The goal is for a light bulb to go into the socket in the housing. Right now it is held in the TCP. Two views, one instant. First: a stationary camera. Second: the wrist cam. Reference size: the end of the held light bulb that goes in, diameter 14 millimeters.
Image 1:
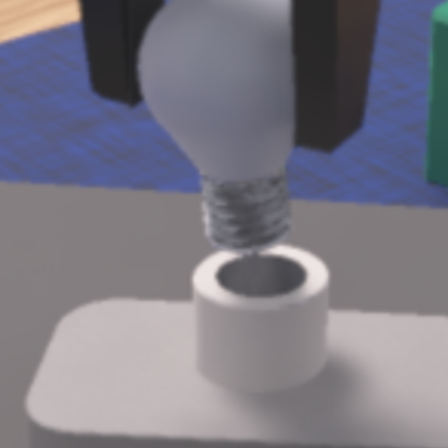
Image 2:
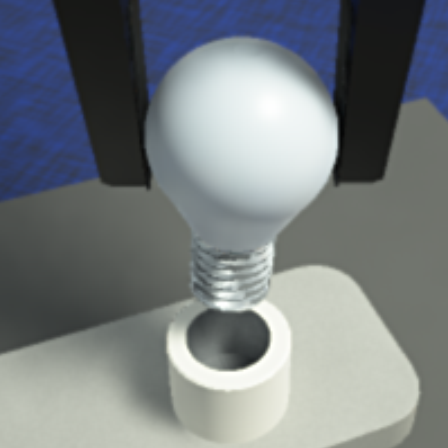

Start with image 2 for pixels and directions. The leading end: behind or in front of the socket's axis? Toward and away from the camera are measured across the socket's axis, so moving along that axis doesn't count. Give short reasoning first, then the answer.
Image 2: leading end at (229, 285), socket at (228, 336)
Image 1: leading end at (249, 234), socket at (261, 275)
Let g be the gap along the axis, d the offset away from image 2's camera, and s the offset to the right in image 2
s ≈ 0.5 mm
In image 2 it looks 8.7 mm out along the axis: 0.64 g + 0.77 d = 8.7
In image 1 it looks 6.7 mm out along the axis: 0.87 g - 0.45 d + 0.23 s = 6.7
Solving: g = 9.4 mm, d = 3.5 mm
=> Behind

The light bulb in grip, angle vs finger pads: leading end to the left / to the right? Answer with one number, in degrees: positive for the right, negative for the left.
-4

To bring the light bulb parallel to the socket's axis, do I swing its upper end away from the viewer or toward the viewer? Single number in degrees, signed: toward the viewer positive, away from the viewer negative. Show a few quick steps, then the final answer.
If it were straight, the light bulb would be seen about 43° from end-on
It's seen about 46° from end-on
Its upper end leans 46 - 43 = 3° away from the viewer, so its leading end points toward the viewer
=> 3

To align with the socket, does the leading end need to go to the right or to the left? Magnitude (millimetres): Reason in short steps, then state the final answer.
Leading end at (229, 285), socket at (228, 336)
Gap along the axis ≈ 9.4 mm
Pushed straight in, it lands at (230, 321)
Its miss has a component of 2.7 px to the right
Scale that way ≈ 5.64 px/mm
Offset = 2.7 / 5.64 = 0.5 mm
=> 0.5 mm left
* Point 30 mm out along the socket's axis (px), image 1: (264, 116)
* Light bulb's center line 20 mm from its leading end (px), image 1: (239, 128)
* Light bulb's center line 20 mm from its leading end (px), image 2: (236, 193)
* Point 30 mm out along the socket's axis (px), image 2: (224, 210)
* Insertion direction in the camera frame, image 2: [0.01, 0.76, 0.65]
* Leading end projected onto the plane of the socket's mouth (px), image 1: (249, 284)

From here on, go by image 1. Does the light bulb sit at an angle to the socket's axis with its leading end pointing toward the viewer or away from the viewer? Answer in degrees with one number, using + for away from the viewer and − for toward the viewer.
1

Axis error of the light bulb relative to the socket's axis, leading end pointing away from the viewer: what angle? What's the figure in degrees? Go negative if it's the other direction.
1
